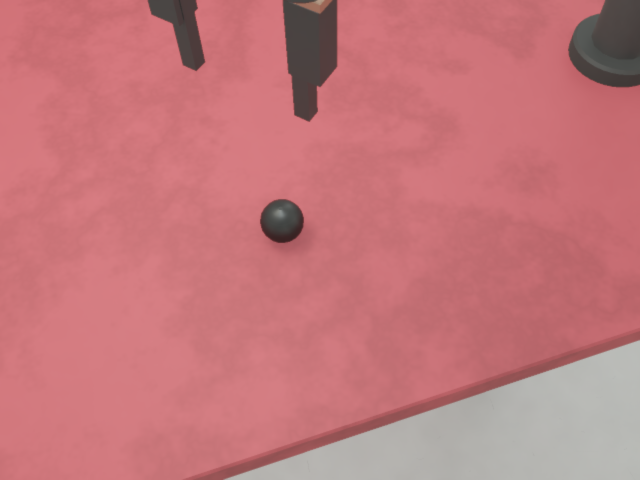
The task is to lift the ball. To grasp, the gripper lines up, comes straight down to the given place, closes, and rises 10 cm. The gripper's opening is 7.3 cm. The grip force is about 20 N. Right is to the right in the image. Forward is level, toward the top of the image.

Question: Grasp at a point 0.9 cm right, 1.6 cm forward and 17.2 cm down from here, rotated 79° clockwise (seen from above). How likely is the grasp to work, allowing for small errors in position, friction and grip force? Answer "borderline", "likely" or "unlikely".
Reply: likely

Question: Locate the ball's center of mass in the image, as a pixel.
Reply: (282, 221)
